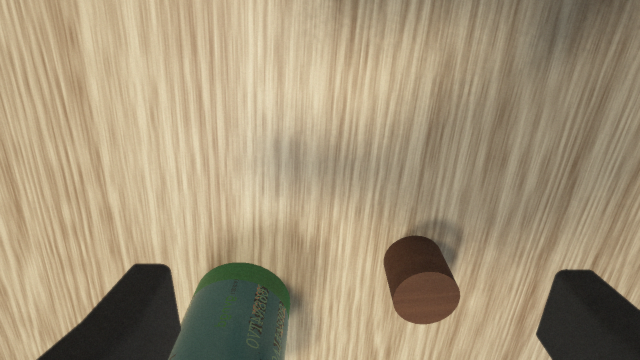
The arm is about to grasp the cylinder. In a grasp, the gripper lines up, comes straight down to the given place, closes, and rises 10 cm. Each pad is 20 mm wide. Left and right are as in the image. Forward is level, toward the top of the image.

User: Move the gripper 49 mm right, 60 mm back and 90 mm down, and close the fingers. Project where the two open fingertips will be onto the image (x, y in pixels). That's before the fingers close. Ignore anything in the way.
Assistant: (353, 269) and (519, 271)

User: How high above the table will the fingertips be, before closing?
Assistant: 20 mm

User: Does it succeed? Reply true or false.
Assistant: true
